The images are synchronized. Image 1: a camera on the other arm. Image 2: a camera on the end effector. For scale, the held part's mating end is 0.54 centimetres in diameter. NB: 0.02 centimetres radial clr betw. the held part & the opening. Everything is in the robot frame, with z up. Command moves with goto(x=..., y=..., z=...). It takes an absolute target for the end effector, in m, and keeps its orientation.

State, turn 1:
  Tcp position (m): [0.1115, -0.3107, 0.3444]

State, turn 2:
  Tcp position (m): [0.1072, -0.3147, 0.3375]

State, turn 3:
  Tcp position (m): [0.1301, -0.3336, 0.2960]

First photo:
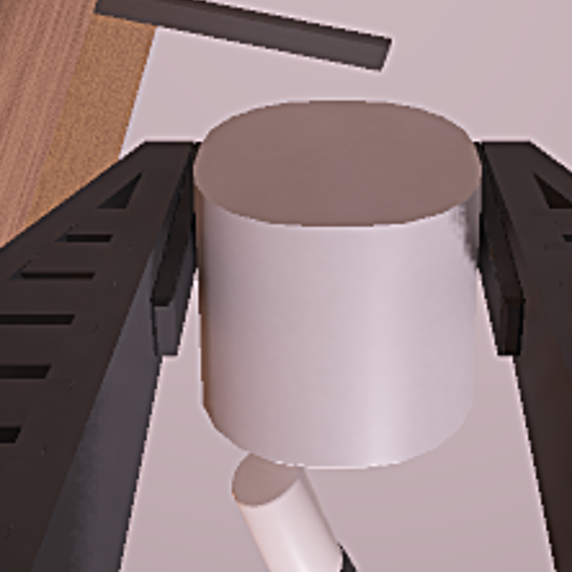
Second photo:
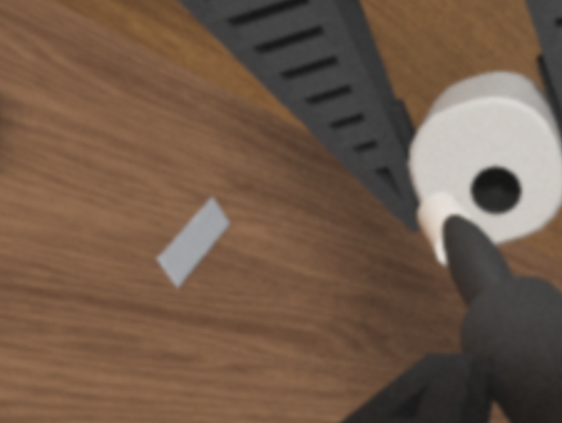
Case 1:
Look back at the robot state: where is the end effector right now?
[0.1301, -0.3336, 0.2960]

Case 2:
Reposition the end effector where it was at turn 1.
goto(x=0.1115, y=-0.3107, z=0.3444)
